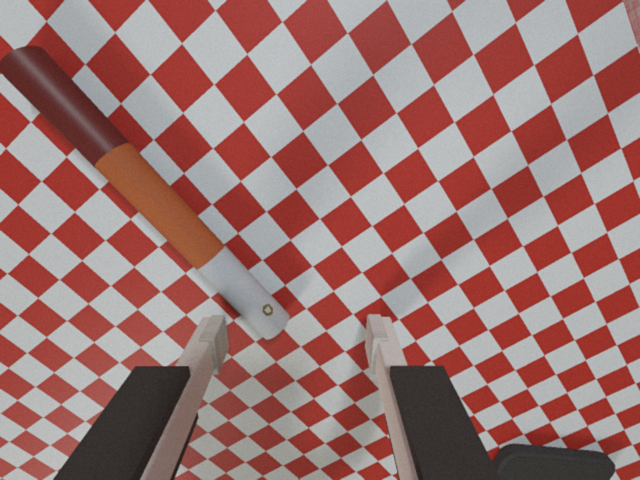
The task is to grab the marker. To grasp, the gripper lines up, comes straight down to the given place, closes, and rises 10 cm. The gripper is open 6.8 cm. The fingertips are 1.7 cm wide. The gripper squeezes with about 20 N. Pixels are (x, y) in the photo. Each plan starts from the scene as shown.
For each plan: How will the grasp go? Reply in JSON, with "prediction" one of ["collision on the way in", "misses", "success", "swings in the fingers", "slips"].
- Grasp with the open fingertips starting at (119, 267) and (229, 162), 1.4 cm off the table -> {"prediction": "slips"}
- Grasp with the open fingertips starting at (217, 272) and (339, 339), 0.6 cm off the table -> {"prediction": "collision on the way in"}
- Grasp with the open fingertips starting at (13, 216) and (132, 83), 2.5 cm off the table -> {"prediction": "misses"}
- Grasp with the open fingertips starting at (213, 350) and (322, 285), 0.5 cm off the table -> {"prediction": "success"}
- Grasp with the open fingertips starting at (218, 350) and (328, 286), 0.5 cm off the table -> {"prediction": "success"}
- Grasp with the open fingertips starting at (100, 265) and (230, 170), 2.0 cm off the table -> {"prediction": "misses"}
